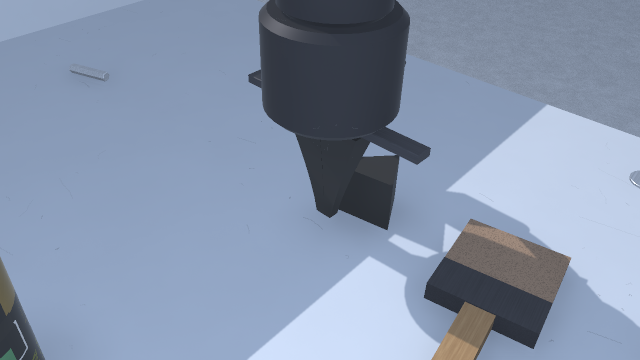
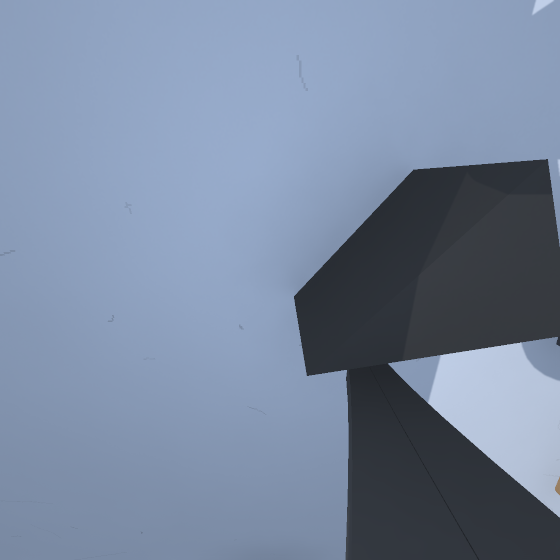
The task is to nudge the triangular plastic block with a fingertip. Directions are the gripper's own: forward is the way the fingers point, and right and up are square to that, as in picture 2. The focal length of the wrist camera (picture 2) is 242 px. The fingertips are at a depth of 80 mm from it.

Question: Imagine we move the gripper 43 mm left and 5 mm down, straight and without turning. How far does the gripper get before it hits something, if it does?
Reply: All the way

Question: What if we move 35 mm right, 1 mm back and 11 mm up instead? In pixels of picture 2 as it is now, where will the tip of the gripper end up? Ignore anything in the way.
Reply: (480, 338)
